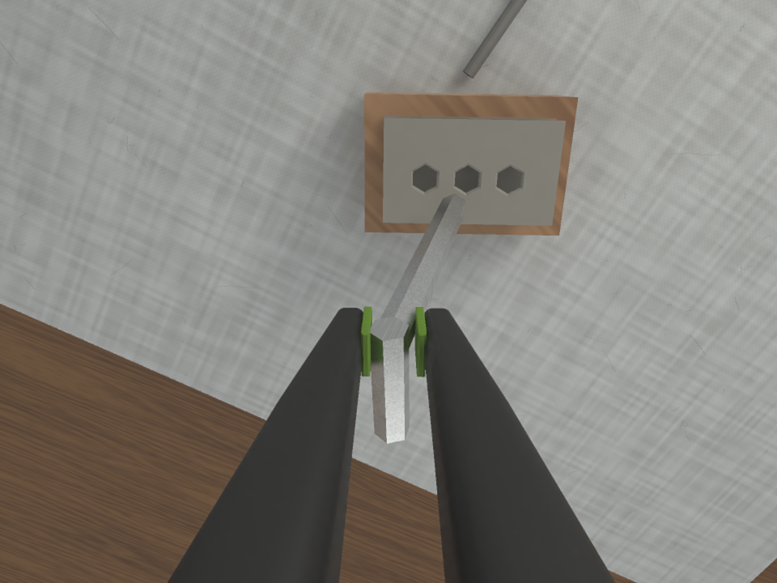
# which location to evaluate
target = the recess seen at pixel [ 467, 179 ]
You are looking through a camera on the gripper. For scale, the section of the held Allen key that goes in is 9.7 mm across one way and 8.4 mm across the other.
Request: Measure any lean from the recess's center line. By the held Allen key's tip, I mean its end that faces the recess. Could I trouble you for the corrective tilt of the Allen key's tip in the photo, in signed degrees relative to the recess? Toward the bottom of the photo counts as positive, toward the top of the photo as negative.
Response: +11°
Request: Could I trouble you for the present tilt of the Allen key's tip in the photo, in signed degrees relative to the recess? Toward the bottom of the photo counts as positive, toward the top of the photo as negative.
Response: -11°
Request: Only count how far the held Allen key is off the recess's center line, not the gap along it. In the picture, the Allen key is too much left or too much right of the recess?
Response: Too much left
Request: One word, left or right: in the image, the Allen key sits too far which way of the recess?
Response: left
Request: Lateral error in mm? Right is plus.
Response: -5.5 mm
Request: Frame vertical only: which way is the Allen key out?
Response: Toward the bottom
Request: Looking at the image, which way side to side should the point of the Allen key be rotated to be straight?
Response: Left
